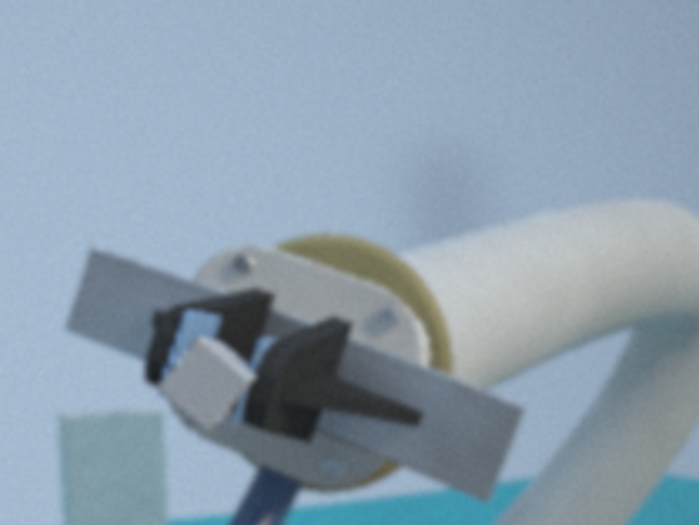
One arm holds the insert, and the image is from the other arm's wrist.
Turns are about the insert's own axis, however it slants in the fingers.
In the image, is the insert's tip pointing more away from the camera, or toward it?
toward
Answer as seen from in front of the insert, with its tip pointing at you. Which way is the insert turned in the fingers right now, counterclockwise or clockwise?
clockwise
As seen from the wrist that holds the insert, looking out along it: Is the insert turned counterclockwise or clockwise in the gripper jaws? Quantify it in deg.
18° counterclockwise
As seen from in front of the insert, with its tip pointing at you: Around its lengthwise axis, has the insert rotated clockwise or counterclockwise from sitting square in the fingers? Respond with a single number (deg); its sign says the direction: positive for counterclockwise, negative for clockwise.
-18
